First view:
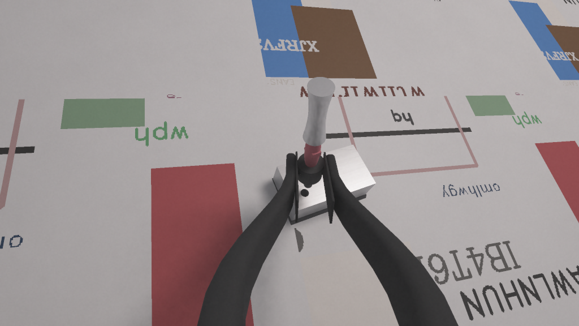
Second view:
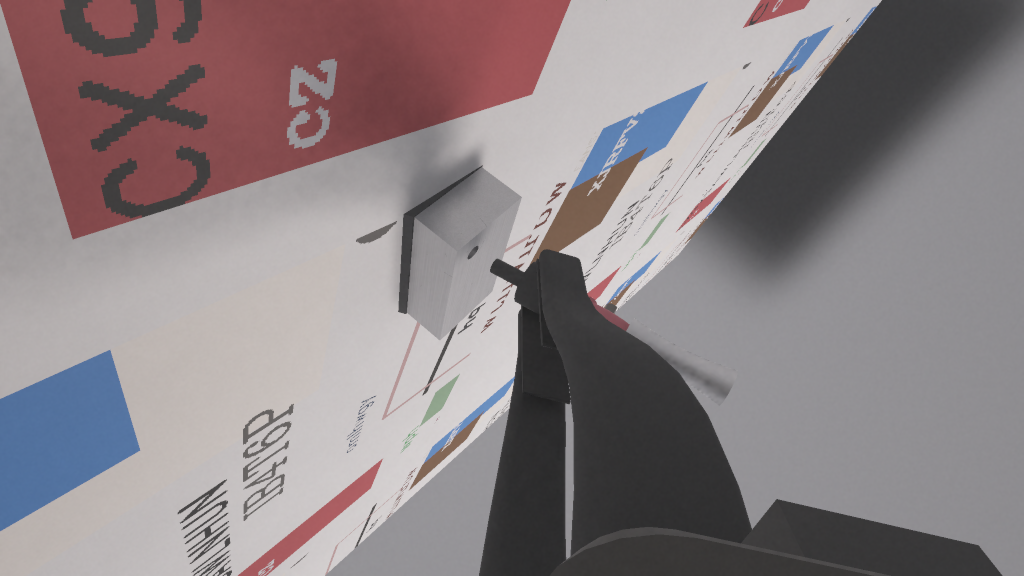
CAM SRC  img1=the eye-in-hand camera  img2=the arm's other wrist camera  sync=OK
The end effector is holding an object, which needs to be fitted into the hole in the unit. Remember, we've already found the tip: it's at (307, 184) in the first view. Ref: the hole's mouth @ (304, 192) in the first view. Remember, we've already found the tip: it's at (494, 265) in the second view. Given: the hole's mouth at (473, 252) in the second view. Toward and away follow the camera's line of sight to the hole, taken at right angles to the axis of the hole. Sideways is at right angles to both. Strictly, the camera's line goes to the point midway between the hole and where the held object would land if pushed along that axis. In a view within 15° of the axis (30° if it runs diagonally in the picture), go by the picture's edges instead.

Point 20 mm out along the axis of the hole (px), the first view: (315, 174)
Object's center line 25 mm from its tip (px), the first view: (311, 155)
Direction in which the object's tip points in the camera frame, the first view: [-0.02, 0.55, 0.83]
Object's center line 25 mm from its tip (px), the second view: (580, 310)
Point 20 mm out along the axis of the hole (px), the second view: (533, 300)
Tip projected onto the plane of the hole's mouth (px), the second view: (476, 251)
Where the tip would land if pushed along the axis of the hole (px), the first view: (304, 190)
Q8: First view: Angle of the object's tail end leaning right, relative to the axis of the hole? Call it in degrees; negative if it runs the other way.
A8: -10
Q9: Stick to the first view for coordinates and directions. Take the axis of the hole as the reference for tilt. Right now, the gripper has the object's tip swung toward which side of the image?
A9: Right
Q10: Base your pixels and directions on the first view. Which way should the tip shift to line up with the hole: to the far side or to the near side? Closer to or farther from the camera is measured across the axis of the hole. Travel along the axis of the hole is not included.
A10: Near side
